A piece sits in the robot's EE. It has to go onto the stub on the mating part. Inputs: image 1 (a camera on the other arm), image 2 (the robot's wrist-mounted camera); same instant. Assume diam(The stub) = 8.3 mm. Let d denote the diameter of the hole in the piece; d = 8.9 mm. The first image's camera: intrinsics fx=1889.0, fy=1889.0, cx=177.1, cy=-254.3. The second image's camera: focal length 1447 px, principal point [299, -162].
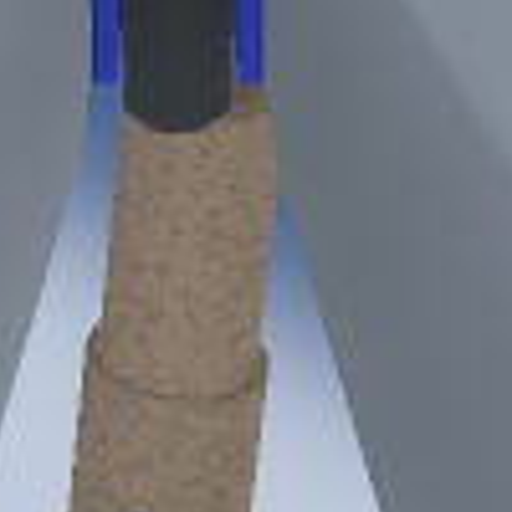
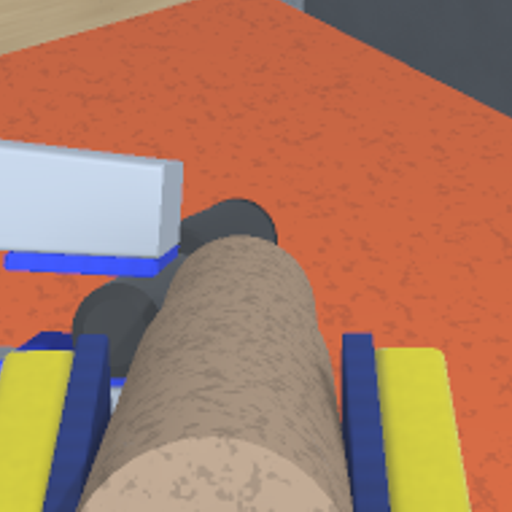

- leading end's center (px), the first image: [208, 84]
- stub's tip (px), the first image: [177, 120]
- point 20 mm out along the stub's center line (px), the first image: [177, 372]
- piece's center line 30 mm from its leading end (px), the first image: [170, 417]
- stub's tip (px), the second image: [114, 332]
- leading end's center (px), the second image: [240, 311]
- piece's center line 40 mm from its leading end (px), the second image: [224, 460]
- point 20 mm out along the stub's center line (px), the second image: [69, 366]
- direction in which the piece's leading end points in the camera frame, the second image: [-0.02, 0.10, 0.99]
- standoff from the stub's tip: 0.9 mm
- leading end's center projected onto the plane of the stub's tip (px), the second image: [241, 310]
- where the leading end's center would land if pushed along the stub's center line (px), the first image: [208, 72]
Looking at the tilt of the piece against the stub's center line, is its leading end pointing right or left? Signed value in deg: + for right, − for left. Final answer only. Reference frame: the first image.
6
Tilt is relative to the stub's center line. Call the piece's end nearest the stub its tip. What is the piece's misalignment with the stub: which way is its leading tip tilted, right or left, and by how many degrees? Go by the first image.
Right, 6 degrees
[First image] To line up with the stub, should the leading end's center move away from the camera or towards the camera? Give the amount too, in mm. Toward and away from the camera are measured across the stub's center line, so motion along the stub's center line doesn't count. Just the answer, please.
towards, 11.3 mm
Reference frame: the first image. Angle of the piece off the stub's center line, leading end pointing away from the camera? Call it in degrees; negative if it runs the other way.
-4
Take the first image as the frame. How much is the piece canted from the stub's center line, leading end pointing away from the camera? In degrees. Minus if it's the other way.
-4
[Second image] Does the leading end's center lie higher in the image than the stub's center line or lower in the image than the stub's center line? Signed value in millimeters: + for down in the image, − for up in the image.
-1.9
